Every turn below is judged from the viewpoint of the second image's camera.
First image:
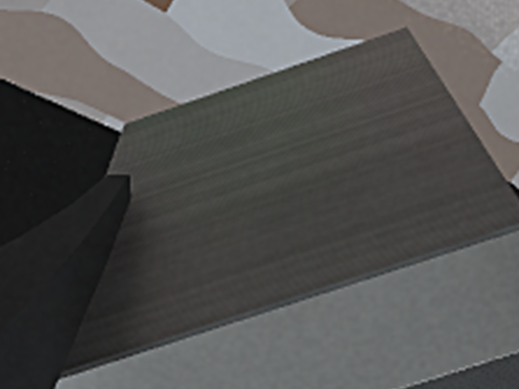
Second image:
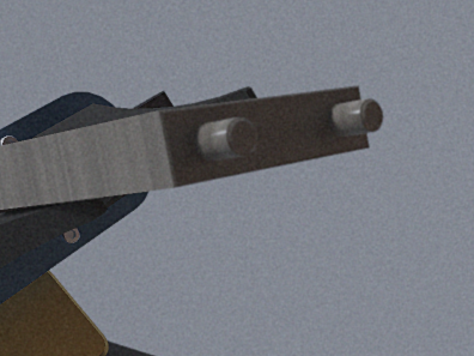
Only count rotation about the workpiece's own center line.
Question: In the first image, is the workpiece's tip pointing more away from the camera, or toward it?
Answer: away
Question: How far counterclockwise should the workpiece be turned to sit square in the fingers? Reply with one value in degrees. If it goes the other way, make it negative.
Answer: 20
